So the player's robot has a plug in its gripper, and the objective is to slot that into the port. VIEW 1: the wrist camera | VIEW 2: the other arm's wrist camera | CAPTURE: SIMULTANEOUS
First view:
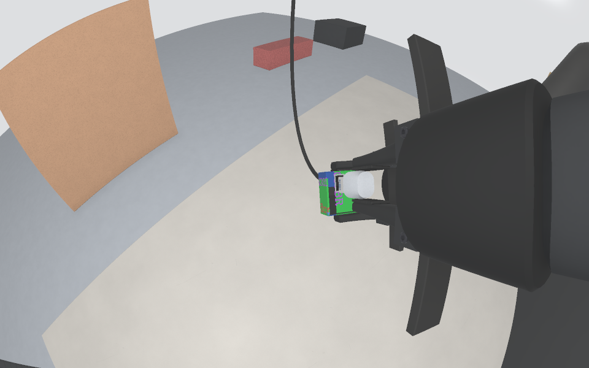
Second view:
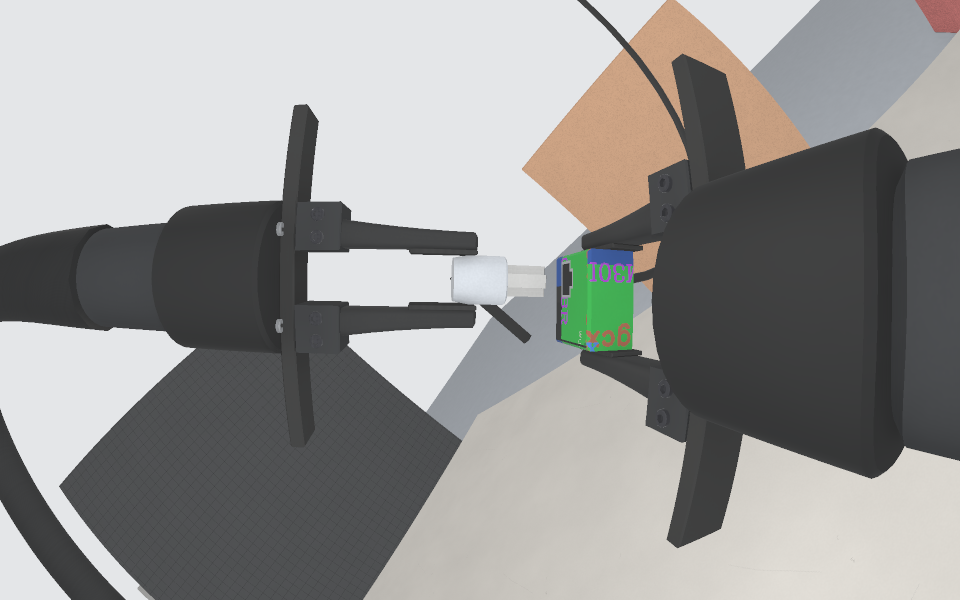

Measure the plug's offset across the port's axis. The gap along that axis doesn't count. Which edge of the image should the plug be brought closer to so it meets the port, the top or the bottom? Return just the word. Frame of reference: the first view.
top
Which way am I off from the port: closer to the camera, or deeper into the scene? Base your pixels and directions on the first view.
Closer to the camera.
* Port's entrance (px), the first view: (339, 183)
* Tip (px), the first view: (342, 184)
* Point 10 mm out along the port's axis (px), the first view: (345, 183)
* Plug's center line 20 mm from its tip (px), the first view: (355, 184)
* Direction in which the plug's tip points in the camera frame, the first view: [-0.23, 0.00, 0.97]
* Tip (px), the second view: (541, 281)
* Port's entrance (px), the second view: (566, 279)
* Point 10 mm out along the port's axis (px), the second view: (541, 278)
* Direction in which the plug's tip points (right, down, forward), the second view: [0.99, 0.02, 0.16]
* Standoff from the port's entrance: 9.3 mm
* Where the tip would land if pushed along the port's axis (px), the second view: (563, 282)
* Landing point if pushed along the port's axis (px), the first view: (337, 184)
